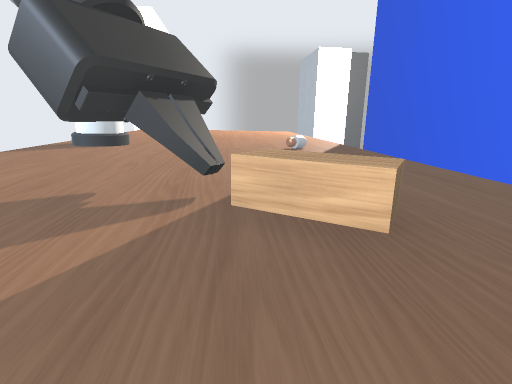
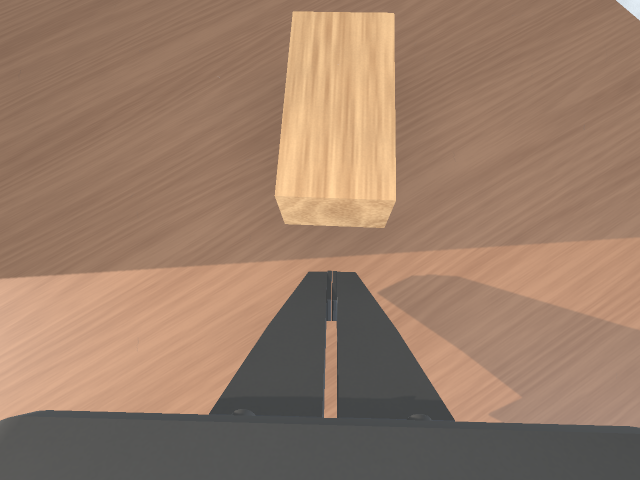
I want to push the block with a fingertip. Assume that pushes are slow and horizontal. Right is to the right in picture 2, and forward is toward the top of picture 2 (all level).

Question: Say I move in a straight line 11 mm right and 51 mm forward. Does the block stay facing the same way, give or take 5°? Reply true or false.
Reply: false
